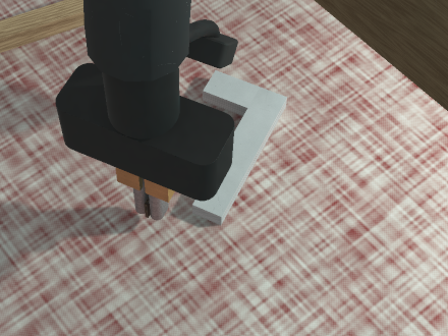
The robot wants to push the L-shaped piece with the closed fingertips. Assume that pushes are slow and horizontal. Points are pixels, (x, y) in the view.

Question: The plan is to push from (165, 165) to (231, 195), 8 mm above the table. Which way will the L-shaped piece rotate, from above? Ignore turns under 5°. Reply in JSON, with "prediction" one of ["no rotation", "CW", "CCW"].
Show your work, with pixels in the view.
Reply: In the view, it goes mostly right.
The center of mass is at (238, 138).
The push's line passes below the center of mass.
Pushing right, below the center of mass, turns it counterclockwise.
Answer: {"prediction": "CCW"}
